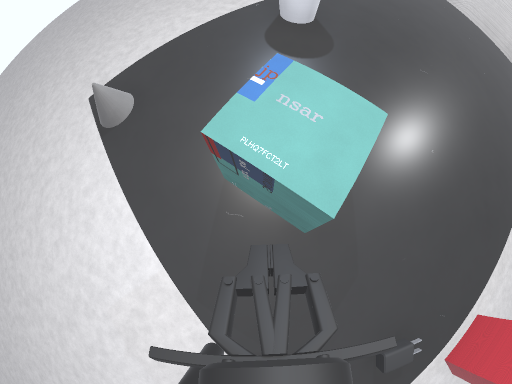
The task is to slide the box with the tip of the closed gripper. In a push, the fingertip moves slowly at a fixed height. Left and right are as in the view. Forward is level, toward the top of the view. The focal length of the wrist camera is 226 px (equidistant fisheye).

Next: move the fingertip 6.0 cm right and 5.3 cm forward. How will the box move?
It slides, and turns counterclockwise by about 35° (seen from above).

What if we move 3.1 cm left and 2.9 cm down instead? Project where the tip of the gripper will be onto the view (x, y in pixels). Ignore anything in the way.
(224, 249)

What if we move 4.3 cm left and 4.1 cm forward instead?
(201, 182)

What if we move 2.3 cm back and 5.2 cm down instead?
(267, 278)

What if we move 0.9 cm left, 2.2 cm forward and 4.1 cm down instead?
(255, 221)
